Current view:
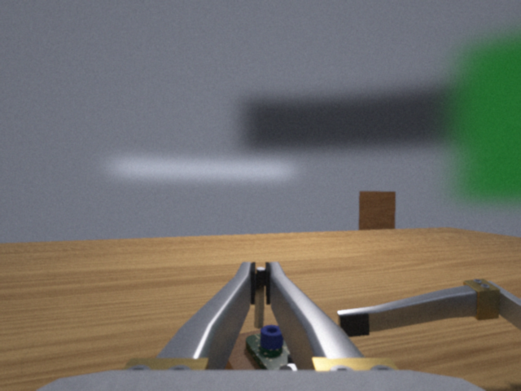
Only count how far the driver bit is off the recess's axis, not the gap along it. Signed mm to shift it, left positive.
-7.9 mm

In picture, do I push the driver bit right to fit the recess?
Yes

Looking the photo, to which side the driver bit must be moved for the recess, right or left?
Right

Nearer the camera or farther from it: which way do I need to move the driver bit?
Farther from it.

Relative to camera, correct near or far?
Far
